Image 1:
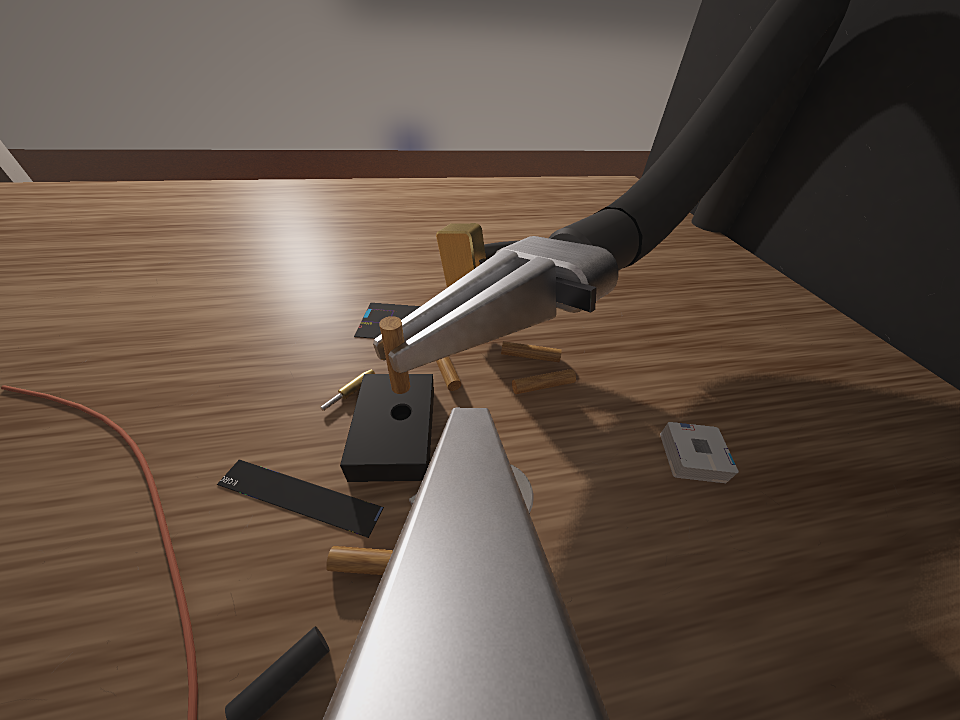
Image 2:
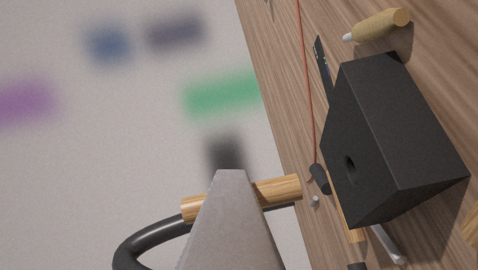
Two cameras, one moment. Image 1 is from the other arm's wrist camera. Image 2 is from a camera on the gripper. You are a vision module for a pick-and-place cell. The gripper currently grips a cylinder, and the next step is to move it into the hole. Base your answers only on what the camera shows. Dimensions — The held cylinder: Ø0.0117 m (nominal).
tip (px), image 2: (299, 186)
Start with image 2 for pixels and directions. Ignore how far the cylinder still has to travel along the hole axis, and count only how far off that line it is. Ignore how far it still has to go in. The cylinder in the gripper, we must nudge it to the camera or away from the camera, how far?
Away from the camera, 2.0 mm.
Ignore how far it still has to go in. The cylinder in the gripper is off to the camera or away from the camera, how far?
To the camera, 2.0 mm.
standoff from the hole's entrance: 0.0239 m
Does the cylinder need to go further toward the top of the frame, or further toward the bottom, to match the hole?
Further toward the top
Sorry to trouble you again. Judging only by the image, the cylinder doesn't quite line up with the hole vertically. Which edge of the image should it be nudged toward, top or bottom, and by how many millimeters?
Top, 1.6 mm
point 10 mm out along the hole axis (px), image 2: (328, 176)
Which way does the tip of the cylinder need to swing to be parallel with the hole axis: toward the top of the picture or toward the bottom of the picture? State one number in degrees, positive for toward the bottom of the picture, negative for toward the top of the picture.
0.0
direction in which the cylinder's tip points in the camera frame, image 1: [-0.05, 0.72, 0.70]
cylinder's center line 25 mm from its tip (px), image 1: (396, 358)
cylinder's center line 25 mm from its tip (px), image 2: (243, 198)
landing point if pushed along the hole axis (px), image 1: (404, 410)
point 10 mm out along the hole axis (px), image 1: (399, 402)
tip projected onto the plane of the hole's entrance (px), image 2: (353, 174)
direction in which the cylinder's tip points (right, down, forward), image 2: [0.97, -0.22, -0.04]
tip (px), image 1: (400, 387)
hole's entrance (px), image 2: (350, 171)
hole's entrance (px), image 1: (401, 411)
